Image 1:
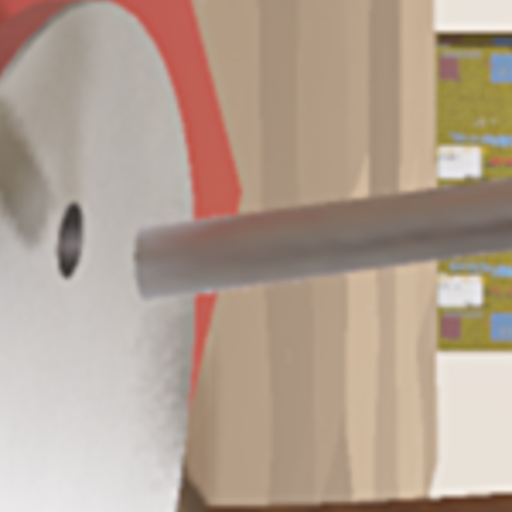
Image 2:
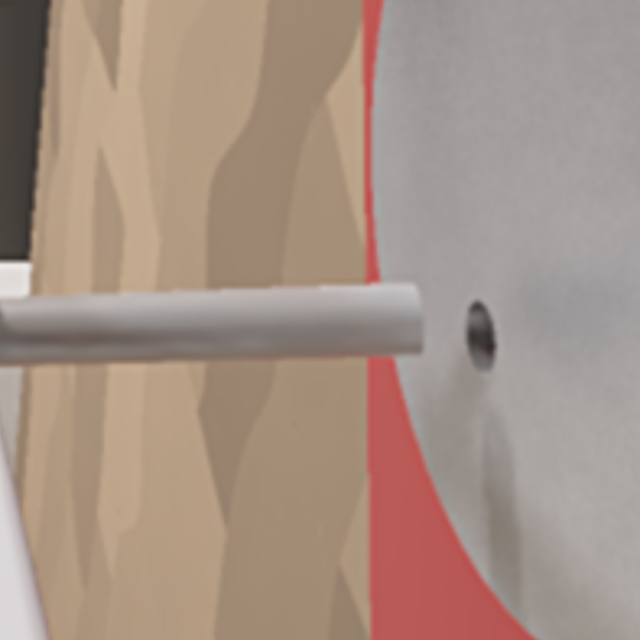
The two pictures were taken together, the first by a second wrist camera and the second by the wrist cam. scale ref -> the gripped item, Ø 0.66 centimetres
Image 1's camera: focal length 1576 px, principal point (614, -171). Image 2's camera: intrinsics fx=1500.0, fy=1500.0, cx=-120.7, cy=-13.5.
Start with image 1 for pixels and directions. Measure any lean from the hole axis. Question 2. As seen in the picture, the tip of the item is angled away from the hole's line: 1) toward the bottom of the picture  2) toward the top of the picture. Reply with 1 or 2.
1
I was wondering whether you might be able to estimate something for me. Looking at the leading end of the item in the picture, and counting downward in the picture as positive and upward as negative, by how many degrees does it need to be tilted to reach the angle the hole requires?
-9°
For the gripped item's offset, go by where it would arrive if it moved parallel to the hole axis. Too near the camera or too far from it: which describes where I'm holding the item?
Too far from it.
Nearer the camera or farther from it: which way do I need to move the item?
Nearer the camera.
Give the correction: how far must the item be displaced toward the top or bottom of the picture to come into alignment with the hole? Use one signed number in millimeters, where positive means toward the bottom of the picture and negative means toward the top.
-1.9 mm
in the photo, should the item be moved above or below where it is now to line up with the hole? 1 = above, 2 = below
1
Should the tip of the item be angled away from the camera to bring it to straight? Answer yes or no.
yes
